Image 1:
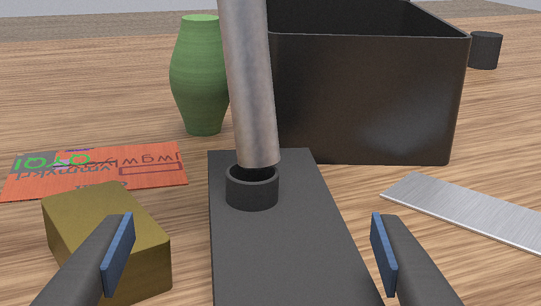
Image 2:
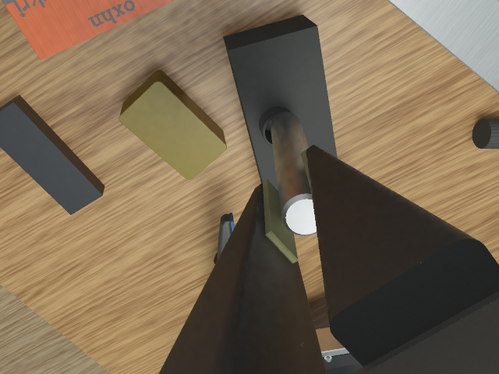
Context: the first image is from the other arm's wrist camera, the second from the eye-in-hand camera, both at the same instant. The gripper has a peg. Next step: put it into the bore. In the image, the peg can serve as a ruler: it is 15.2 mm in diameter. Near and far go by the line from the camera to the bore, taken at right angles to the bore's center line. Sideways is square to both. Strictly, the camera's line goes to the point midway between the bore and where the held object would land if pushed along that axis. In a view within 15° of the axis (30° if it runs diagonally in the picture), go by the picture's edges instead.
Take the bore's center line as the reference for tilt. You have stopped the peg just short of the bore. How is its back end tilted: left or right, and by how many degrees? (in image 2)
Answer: Left, 5°
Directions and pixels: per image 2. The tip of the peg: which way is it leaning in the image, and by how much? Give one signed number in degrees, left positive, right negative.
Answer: -5°
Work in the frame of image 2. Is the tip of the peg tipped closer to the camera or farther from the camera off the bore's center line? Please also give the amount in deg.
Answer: farther, 9°
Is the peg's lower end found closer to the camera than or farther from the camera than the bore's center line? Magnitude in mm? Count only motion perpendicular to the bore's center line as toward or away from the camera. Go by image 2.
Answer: closer, 2.2 mm
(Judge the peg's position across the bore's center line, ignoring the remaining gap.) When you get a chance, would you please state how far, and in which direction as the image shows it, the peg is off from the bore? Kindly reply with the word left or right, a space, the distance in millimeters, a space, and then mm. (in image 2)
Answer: right 3.4 mm
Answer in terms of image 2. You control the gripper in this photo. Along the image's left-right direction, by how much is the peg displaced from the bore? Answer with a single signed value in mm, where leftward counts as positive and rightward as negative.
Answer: -3.4 mm
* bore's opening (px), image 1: (252, 171)
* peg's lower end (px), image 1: (259, 164)
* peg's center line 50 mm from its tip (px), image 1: (242, 19)
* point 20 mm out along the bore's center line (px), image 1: (253, 117)
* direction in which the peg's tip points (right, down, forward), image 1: [0.10, 0.95, 0.30]
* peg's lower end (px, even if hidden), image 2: (285, 125)
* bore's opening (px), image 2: (280, 131)
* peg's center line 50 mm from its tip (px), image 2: (293, 163)
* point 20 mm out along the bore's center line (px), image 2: (289, 148)
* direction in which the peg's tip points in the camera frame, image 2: [0.00, -0.42, 0.91]
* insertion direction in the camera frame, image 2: [-0.14, -0.50, 0.85]
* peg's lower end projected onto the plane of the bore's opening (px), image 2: (284, 124)
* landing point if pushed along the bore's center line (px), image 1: (259, 167)
